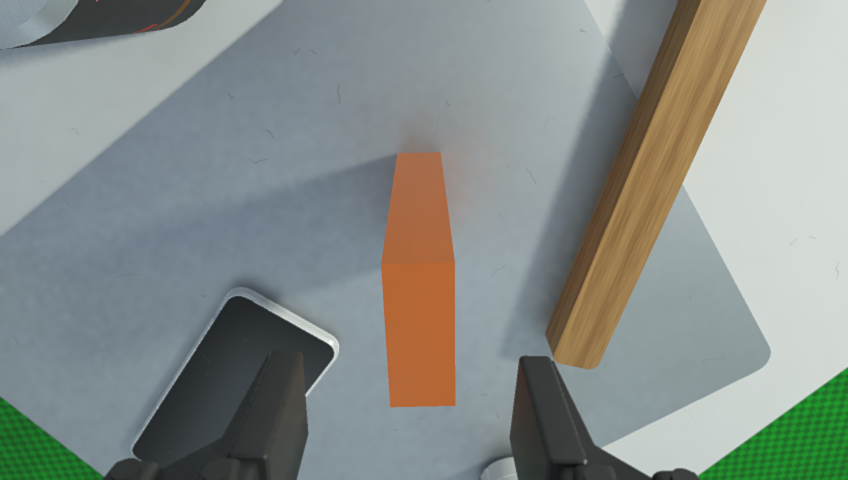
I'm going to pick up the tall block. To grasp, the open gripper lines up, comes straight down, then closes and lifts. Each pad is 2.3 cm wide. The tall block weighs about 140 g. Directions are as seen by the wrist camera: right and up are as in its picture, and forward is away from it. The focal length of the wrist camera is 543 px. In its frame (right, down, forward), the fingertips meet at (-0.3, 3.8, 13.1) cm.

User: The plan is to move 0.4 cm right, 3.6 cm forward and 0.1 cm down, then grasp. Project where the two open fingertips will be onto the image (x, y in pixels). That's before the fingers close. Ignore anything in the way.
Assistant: (345, 365) and (508, 368)

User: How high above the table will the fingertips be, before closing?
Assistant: 13.7 cm

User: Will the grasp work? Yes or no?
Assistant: No

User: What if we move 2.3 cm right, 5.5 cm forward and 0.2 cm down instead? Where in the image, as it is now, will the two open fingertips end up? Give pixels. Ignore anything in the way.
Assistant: (407, 353) and (553, 356)

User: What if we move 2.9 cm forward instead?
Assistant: (327, 365) and (497, 369)

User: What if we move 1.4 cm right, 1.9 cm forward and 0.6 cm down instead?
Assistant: (371, 396) and (551, 400)
